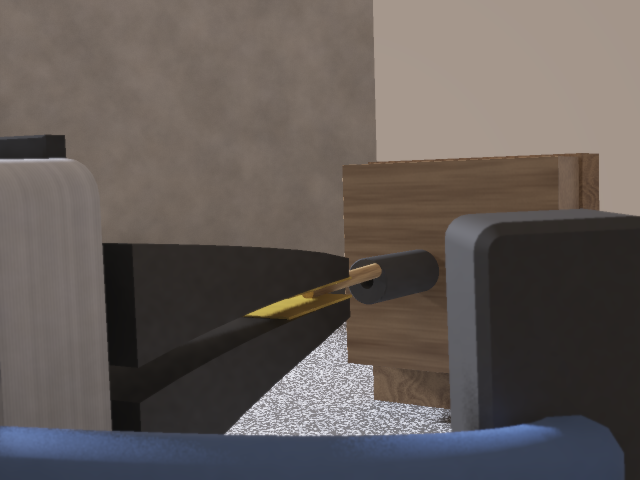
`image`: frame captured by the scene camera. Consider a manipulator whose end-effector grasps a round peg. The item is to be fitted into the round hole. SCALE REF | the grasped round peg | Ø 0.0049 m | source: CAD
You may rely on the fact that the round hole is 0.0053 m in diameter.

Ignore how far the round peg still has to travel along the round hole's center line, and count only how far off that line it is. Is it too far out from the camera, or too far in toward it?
Too far in toward the camera, 4.4 mm.

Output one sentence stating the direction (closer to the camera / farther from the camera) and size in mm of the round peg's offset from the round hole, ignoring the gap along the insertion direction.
The round peg is 4.4 mm closer to the camera.

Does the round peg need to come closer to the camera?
No.

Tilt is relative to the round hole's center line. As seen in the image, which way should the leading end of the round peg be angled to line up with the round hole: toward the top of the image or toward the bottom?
bottom

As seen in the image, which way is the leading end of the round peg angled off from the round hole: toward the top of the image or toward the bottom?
top

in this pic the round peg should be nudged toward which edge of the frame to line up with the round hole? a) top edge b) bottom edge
b

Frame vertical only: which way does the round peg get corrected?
Toward the bottom
